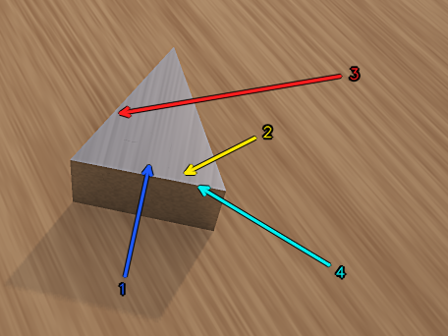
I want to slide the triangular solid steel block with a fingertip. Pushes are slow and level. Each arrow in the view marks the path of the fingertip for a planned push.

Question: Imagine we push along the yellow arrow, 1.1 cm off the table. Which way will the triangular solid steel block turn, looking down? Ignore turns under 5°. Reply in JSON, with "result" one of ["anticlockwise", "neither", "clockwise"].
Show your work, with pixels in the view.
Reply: The push goes from [255, 137] to [186, 173].
In the view, it goes mostly left.
The center of mass is at [154, 150].
The push's line passes below the center of mass.
Pushing left, below the center of mass, turns it clockwise.
Answer: {"result": "clockwise"}
